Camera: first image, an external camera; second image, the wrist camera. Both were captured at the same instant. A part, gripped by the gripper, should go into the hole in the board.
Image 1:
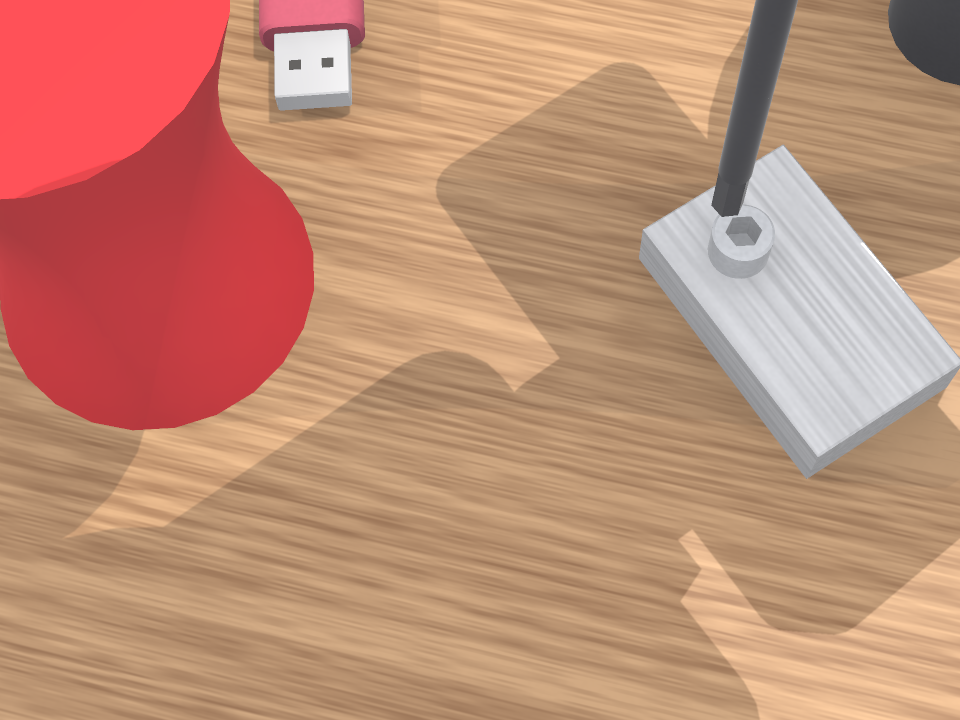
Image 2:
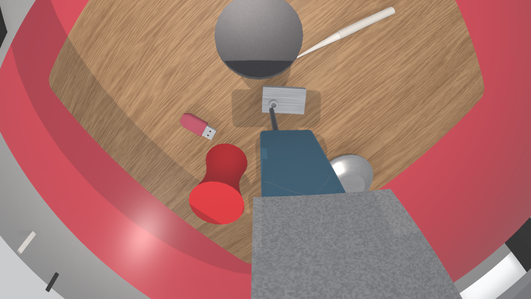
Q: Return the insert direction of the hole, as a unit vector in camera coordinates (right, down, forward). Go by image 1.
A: [0.03, 0.37, 0.93]
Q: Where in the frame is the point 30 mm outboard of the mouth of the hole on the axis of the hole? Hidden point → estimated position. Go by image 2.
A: (276, 114)
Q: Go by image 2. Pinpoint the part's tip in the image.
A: (271, 109)
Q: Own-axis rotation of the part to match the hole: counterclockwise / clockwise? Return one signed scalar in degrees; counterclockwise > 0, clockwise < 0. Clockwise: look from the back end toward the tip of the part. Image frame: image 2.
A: -3
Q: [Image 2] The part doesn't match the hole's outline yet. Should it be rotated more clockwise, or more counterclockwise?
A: It should be rotated more clockwise.
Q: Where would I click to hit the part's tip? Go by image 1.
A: (727, 204)
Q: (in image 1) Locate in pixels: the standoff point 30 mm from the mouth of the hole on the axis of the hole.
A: (772, 126)
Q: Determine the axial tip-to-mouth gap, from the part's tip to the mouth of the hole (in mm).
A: 7
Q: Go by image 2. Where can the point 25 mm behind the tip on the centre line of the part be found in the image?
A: (273, 117)
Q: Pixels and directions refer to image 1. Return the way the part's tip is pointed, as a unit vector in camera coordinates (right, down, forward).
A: [0.03, 0.37, 0.93]
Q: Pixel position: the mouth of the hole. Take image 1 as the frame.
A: (743, 231)
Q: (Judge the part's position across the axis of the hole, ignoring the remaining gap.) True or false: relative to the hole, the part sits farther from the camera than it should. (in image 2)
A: True
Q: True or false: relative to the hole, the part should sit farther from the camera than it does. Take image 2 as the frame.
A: False
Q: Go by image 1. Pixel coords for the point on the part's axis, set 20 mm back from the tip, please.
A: (744, 133)
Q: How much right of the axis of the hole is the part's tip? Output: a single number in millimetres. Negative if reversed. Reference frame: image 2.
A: -3
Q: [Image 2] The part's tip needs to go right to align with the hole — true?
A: Yes
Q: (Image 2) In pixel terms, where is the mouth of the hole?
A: (273, 105)
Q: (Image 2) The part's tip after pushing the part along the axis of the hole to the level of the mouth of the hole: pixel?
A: (271, 107)
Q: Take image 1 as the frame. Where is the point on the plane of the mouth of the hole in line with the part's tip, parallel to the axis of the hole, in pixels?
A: (721, 226)
